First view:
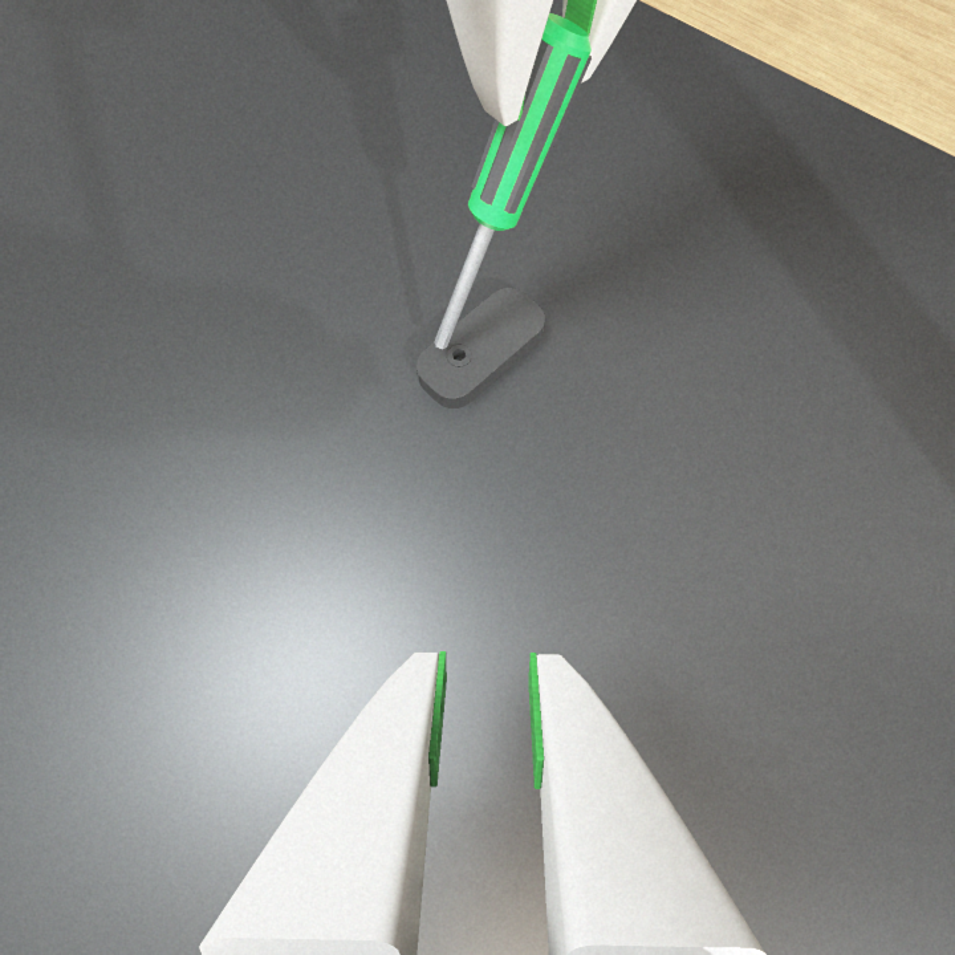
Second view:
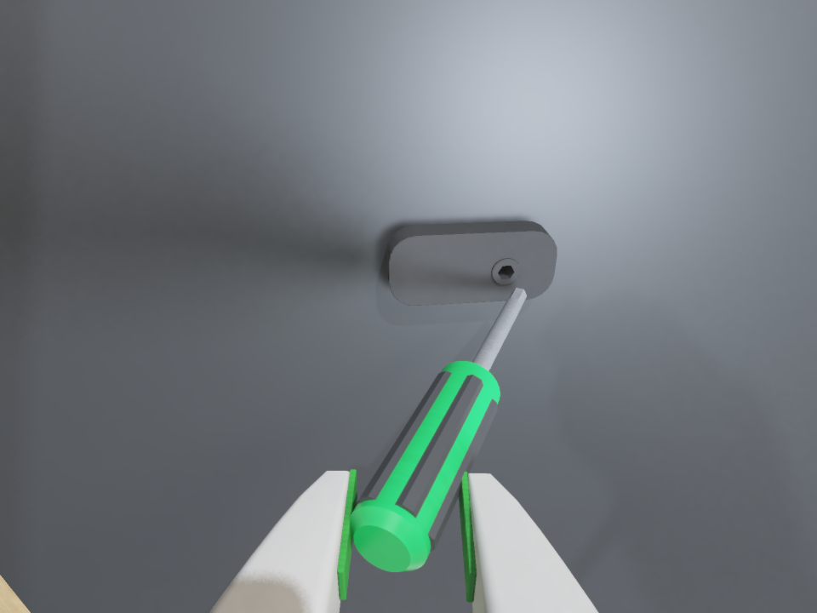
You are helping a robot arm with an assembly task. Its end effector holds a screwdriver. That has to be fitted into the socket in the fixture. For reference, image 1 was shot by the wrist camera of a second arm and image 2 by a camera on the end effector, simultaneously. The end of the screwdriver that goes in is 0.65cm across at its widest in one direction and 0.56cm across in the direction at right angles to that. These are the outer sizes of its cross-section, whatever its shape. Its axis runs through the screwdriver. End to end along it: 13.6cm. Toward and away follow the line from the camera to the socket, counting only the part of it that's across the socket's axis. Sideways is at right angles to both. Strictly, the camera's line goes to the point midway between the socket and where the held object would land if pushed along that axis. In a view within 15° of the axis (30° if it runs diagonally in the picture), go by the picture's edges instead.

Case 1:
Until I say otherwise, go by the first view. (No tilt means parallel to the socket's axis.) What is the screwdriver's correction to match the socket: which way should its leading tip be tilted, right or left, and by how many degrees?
Right, 23 degrees
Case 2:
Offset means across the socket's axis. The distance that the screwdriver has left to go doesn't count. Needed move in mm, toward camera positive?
2.9 mm
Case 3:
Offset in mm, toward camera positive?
-2.9 mm
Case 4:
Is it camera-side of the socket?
No.
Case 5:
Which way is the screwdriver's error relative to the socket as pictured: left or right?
Left
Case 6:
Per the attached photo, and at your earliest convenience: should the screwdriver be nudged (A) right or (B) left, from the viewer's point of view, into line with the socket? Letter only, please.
A
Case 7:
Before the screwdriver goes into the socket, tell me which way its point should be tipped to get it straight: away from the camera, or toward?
Away
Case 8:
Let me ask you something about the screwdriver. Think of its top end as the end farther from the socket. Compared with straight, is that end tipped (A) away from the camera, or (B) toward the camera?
A
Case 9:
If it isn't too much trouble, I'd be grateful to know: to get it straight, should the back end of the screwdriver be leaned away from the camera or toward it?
Toward
